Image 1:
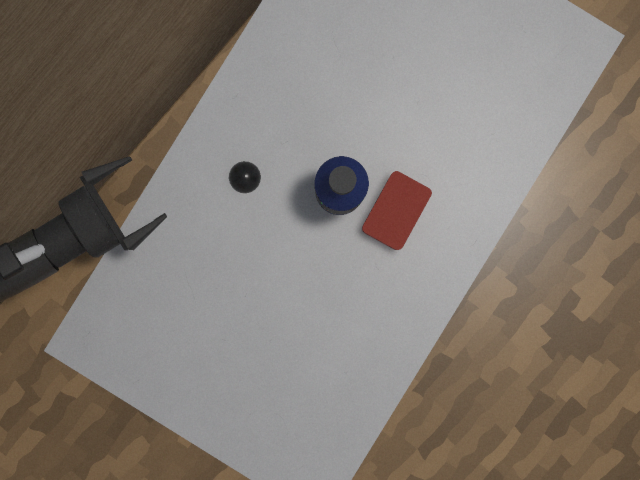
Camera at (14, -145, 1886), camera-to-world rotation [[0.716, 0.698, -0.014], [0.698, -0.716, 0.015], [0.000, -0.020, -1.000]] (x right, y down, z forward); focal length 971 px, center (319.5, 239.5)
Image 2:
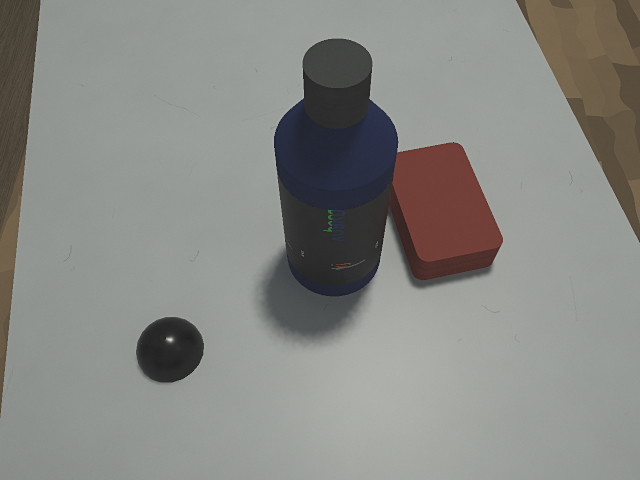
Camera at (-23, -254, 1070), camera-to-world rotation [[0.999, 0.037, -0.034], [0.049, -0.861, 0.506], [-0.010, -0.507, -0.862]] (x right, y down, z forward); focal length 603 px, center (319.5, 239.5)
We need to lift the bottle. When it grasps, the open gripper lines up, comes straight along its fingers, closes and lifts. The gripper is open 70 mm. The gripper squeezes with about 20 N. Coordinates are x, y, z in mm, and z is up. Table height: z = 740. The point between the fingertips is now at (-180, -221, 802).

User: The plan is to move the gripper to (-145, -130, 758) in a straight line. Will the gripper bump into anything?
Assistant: Yes.
